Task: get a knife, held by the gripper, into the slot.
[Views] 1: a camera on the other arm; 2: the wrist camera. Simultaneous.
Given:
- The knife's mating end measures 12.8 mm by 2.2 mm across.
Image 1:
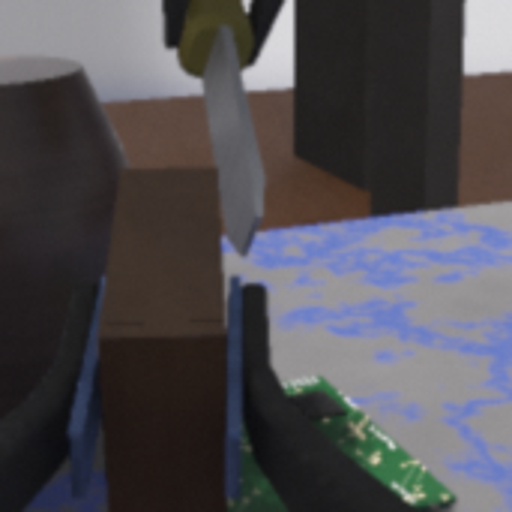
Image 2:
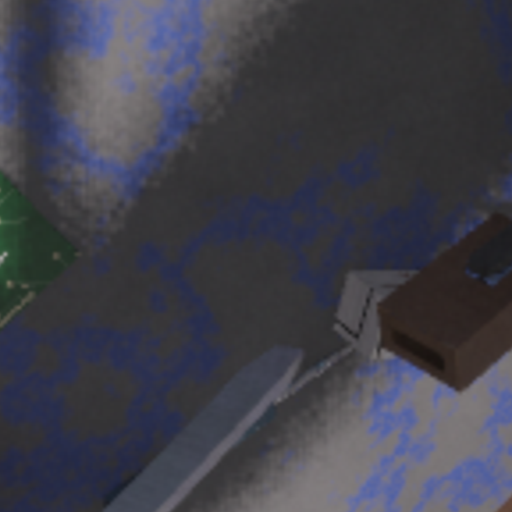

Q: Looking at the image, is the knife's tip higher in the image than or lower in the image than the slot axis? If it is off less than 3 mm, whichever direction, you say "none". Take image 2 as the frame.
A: higher

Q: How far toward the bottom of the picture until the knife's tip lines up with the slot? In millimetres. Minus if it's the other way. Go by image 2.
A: 16

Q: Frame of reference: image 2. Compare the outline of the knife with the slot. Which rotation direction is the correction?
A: Clockwise

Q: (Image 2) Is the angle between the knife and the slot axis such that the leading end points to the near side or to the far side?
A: far side

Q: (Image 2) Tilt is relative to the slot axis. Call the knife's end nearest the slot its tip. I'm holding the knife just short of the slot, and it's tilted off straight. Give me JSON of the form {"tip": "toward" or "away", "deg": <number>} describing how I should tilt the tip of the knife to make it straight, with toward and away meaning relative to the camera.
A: {"tip": "toward", "deg": 3}

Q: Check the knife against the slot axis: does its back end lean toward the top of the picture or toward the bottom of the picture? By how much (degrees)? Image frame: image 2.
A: 9 degrees down

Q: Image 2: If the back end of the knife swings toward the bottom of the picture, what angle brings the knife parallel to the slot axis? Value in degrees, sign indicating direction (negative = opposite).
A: -9
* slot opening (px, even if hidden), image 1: [171, 247]
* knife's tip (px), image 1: [251, 237]
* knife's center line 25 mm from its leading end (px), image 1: [235, 154]
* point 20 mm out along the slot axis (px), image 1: [173, 186]
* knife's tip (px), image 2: [290, 349]
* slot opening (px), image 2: [417, 349]
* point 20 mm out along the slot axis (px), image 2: [350, 402]
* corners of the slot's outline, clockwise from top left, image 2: [389, 325], [443, 355], [444, 373], [392, 342]
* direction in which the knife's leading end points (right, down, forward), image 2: [0.69, -0.67, 0.27]
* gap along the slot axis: 24 mm
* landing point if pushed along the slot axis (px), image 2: [374, 286]
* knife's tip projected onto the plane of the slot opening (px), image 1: [259, 315]
